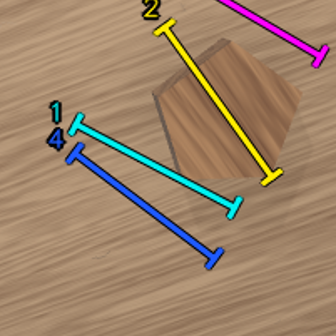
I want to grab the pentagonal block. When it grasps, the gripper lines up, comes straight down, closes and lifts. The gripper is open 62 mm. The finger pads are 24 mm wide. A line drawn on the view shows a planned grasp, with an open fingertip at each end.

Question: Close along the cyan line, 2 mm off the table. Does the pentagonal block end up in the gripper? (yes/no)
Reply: no
